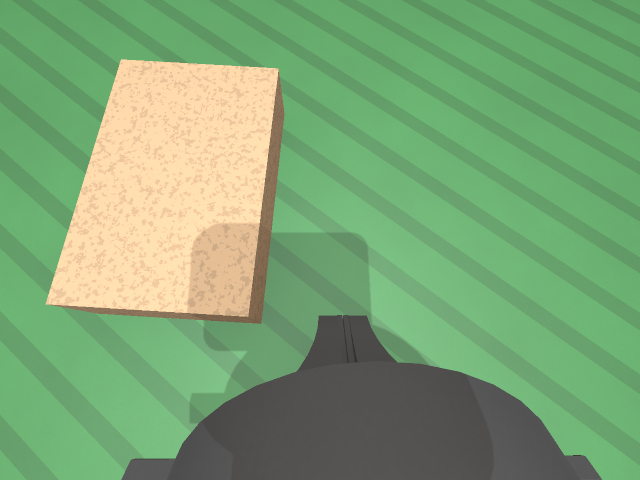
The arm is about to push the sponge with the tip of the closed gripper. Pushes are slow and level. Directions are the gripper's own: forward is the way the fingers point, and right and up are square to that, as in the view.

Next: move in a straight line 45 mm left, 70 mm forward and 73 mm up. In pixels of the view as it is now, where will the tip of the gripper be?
[239, 94]

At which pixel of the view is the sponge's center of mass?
[189, 189]

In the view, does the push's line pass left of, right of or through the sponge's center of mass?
Right of it

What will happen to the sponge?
It slides, and turns counterclockwise by about 15° (seen from above).

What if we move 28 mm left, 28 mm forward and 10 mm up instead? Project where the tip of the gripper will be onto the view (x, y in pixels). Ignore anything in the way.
[273, 259]

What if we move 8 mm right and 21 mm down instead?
[361, 361]

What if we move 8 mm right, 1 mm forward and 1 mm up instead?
[362, 315]

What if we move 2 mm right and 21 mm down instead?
[344, 361]

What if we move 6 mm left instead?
[325, 319]
